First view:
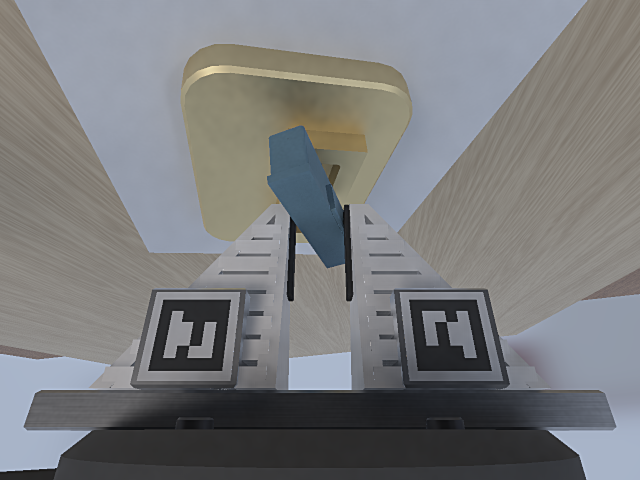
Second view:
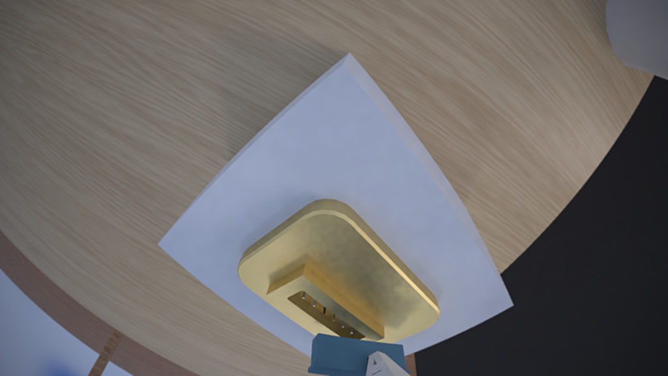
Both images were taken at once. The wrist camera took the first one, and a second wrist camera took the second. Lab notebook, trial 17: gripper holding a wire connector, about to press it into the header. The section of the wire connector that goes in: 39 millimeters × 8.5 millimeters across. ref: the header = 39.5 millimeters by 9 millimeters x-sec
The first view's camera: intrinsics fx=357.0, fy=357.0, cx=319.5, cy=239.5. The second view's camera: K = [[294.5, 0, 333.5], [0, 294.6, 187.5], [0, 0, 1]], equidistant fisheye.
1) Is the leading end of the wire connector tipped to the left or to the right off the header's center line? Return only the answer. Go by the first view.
left

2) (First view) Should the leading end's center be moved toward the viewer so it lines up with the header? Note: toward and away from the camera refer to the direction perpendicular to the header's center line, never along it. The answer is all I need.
no

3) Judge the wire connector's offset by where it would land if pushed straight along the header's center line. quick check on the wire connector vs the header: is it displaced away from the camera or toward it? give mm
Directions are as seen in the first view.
toward the camera, 17 mm

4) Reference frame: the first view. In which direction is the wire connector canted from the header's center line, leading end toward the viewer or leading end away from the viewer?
away

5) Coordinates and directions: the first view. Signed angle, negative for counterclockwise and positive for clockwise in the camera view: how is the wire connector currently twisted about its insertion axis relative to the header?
-29°

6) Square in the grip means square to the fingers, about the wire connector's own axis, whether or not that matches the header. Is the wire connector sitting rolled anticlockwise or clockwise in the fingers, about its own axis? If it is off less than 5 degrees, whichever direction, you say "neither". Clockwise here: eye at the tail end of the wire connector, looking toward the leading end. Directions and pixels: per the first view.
anticlockwise
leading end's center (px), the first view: [313, 183]
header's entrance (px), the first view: [311, 203]
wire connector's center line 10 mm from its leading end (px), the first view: [317, 213]
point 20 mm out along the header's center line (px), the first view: [316, 262]
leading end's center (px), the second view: [359, 343]
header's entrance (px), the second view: [328, 319]
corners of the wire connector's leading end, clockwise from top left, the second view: [317, 332], [403, 344], [394, 352], [311, 340]
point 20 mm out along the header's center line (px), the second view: [324, 362]
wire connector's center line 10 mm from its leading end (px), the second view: [359, 364]
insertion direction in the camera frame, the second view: [0.07, -0.48, 0.88]
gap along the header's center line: 4 mm
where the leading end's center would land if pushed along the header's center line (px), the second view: [359, 335]
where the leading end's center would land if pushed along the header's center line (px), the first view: [312, 170]
